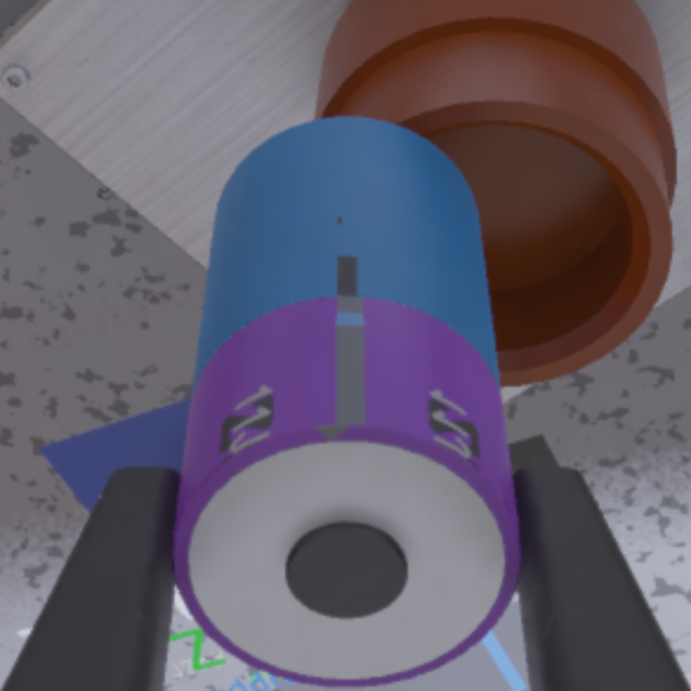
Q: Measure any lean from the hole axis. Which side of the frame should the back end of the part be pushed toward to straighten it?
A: Left

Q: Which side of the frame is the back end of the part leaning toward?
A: Right

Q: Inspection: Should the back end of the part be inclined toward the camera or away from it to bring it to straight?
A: The back end should be inclined 6° away from the camera.

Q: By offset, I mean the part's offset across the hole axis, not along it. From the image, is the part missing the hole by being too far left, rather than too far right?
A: Yes

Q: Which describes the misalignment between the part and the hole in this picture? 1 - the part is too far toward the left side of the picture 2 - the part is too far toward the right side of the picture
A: 1

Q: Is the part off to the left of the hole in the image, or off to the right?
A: It's off to the left.

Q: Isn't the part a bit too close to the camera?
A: Yes

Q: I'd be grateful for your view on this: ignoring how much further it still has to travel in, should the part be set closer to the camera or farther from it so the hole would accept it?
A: farther

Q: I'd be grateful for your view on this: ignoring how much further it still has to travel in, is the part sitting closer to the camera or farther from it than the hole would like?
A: closer
